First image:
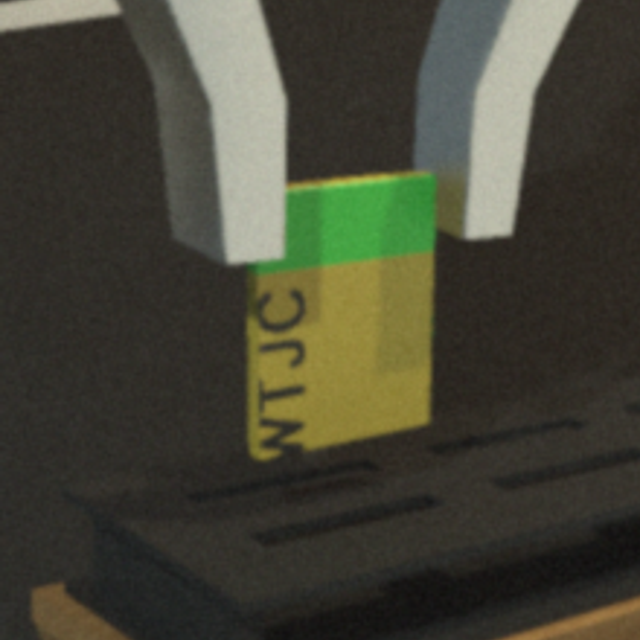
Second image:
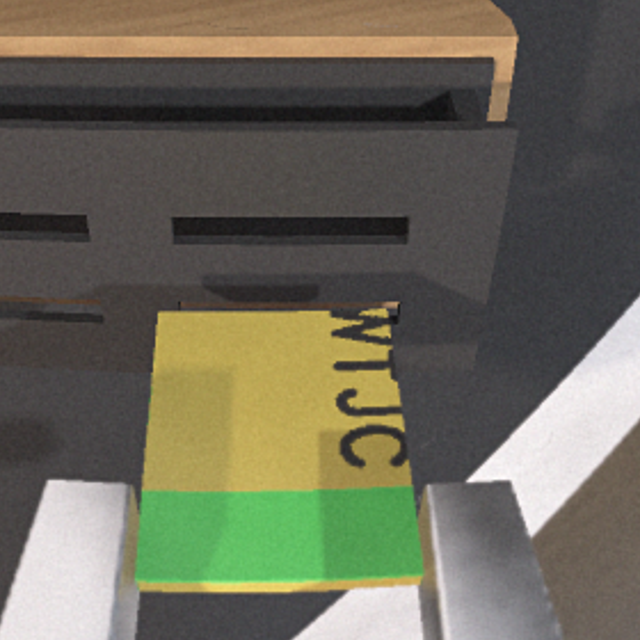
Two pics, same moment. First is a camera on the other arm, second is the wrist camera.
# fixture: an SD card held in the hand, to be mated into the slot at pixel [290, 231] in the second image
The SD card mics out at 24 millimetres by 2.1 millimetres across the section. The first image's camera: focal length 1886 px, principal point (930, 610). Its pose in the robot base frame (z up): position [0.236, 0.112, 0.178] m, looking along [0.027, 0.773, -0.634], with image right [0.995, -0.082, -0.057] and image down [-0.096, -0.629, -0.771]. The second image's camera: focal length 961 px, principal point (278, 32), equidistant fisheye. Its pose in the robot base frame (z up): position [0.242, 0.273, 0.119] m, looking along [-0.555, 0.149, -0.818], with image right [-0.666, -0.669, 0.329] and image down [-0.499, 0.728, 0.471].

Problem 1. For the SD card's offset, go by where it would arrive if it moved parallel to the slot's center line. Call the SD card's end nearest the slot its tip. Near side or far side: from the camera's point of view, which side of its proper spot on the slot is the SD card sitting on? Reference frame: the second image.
Far side

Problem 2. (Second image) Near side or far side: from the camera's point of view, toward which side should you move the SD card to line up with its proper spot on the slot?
Near side

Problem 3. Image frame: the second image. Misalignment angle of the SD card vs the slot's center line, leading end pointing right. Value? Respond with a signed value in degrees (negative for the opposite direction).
-1

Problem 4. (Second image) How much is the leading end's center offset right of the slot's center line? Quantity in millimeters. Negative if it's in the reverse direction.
-2.0

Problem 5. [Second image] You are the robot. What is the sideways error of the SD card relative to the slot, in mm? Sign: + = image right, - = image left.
-2.0 mm
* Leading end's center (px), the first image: (342, 439)
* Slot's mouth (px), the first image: (350, 518)
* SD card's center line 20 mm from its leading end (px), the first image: (343, 281)
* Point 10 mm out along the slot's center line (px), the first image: (353, 442)
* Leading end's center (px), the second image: (272, 317)
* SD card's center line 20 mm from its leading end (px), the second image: (276, 473)
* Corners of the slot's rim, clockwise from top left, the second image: (170, 216), (410, 216), (407, 243), (173, 244)
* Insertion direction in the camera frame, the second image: [0.00, -0.50, 0.87]
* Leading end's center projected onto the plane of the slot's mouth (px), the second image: (272, 263)
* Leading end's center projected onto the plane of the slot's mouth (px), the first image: (340, 502)

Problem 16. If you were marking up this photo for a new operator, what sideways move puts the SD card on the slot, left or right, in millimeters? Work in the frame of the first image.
Right, 1.3 mm

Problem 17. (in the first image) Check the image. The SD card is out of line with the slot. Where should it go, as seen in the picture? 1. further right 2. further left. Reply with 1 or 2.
1

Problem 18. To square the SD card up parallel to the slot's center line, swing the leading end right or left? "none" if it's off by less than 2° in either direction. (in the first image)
none

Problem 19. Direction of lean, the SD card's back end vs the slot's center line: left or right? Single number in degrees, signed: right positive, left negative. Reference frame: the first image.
-1
